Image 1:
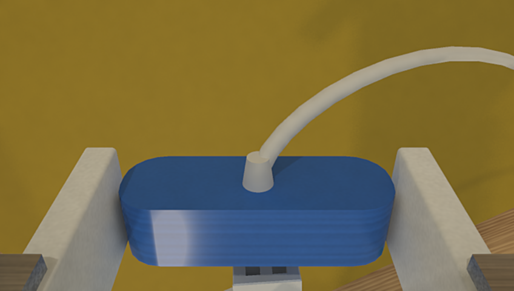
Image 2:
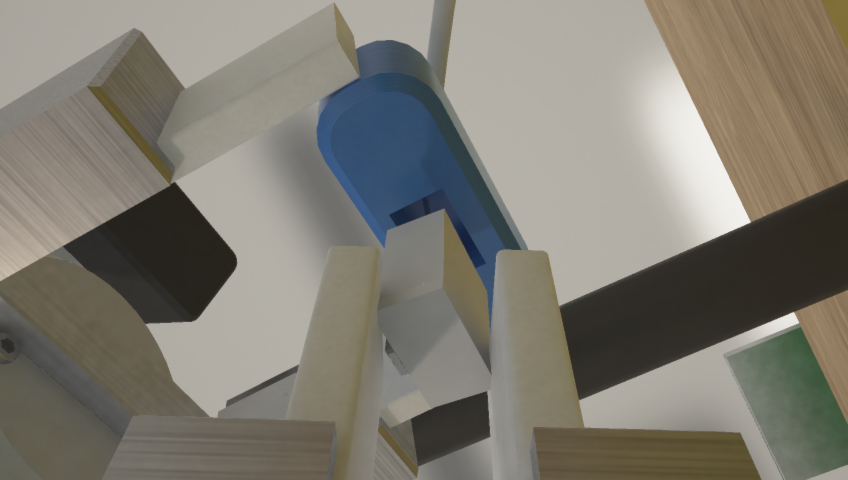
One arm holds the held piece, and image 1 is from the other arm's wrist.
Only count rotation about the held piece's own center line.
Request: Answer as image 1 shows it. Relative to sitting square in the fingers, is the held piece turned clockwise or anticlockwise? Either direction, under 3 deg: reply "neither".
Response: Clockwise
